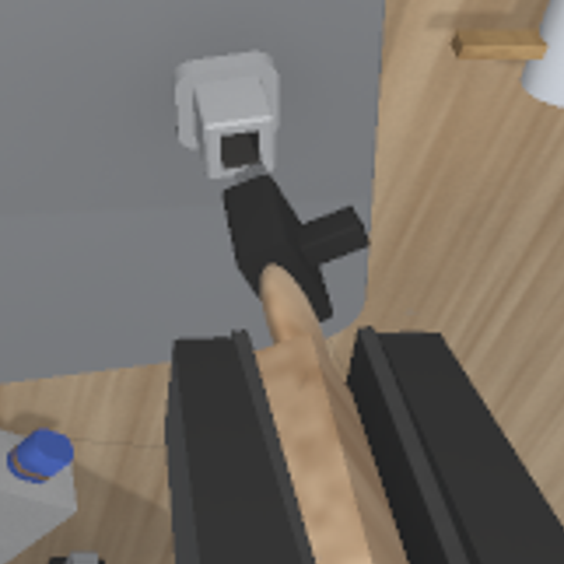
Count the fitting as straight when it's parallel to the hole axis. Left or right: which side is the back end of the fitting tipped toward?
Left
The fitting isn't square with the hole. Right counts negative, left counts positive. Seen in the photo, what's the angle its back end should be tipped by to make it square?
-2°
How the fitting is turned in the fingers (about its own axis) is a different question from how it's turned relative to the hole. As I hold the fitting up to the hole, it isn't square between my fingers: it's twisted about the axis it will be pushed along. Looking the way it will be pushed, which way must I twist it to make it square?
Clockwise
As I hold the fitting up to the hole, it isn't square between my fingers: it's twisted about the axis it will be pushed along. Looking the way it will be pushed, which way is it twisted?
Counterclockwise
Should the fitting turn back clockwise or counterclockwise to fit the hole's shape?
clockwise
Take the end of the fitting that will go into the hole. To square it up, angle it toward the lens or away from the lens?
Toward the lens
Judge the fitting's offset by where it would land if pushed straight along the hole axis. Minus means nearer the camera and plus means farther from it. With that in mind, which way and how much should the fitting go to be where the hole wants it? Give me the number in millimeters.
+4.5 mm
